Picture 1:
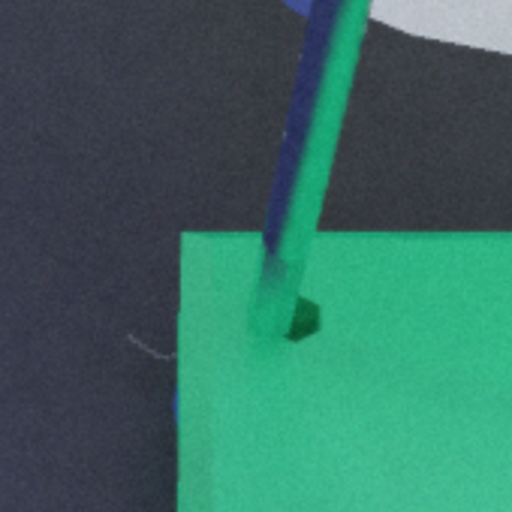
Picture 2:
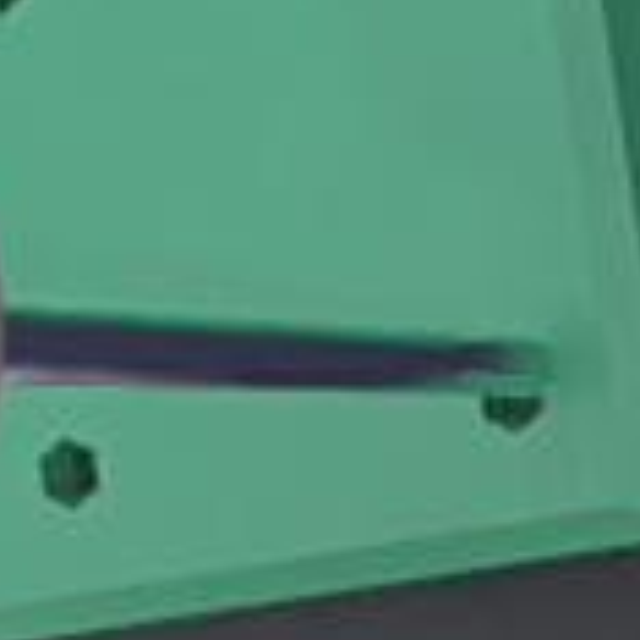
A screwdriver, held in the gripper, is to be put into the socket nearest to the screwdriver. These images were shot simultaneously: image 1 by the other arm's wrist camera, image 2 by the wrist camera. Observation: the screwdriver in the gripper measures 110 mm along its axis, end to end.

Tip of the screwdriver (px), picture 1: [267, 322]
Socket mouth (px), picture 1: [294, 317]
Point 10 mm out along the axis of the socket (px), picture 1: [303, 227]
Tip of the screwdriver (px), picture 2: [532, 366]
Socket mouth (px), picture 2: [511, 395]
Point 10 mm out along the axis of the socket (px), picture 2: [430, 401]
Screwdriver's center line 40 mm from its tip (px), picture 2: [77, 347]
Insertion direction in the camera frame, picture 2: [0.32, 0.00, 0.95]
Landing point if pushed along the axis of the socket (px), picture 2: [541, 366]
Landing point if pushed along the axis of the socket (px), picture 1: [266, 333]
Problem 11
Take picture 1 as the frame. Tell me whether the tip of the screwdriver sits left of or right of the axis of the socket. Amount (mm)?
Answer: Left, 2 mm
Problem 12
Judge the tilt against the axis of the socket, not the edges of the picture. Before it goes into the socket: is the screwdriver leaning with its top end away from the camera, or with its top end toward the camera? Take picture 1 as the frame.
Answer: toward
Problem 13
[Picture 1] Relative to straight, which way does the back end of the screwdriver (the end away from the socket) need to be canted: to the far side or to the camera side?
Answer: Far side
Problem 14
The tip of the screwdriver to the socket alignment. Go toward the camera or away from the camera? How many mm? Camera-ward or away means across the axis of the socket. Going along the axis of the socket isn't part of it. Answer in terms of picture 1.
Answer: Away, 1 mm
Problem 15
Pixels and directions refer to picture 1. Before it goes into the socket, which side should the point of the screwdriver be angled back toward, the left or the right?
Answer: It should be angled back toward the right.
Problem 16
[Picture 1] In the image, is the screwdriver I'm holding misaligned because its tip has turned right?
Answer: No
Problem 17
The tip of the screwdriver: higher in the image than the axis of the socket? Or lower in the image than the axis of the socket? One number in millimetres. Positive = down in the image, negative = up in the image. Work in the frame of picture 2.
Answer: -1
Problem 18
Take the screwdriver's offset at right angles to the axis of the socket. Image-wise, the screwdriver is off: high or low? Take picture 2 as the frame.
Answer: High
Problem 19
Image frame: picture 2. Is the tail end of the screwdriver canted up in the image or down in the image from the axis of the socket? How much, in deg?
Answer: Up, 2°
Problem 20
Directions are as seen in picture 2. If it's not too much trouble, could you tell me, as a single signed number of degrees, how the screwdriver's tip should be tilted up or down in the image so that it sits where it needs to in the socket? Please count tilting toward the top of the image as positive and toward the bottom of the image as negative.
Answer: +2°
